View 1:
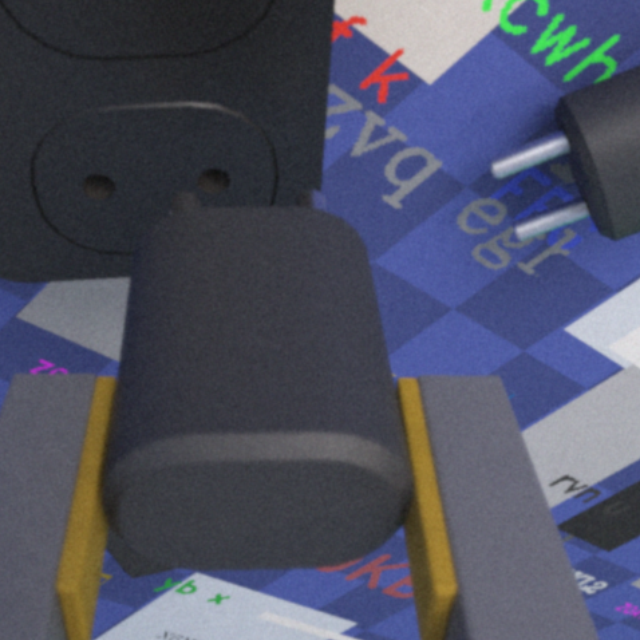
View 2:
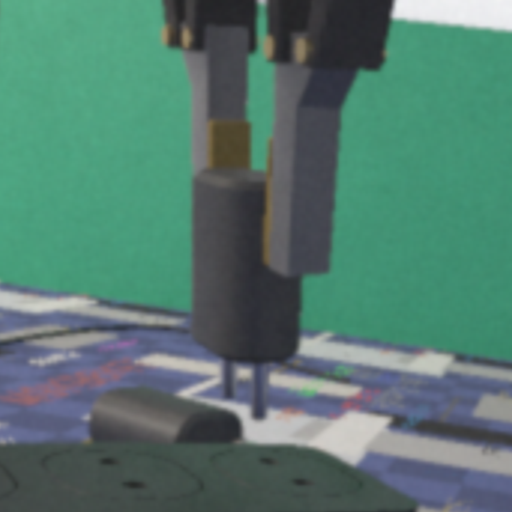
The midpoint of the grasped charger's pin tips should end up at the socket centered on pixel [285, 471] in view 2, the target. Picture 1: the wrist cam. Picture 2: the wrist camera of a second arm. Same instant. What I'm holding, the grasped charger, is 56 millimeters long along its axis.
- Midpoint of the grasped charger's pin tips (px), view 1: [248, 200]
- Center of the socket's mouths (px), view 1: [156, 184]
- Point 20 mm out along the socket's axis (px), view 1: [157, 271]
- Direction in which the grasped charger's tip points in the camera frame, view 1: [-0.02, -0.59, 0.81]
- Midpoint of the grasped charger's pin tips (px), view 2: [243, 407]
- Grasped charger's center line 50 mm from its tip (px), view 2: [248, 203]
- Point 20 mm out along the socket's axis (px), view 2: [295, 391]
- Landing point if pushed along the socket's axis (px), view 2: [237, 456]
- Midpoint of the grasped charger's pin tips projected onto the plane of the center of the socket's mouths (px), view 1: [241, 148]

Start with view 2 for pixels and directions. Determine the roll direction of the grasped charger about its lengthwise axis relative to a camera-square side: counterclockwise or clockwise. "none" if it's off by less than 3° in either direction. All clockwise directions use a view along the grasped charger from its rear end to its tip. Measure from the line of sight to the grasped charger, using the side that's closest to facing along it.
Counterclockwise

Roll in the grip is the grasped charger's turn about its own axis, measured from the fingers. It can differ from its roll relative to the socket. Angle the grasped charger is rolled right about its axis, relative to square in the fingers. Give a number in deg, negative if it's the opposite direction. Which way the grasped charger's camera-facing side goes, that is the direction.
0

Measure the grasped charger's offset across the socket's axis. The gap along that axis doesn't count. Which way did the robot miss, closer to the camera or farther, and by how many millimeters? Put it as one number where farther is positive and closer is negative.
+9.9 mm

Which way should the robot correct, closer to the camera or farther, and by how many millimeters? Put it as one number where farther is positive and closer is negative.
-9.9 mm

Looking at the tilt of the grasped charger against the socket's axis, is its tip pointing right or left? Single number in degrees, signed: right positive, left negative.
4

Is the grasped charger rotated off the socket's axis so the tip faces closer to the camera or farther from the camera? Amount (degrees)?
Farther, 6°

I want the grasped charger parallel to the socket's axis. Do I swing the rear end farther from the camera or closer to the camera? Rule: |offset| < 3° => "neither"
Farther
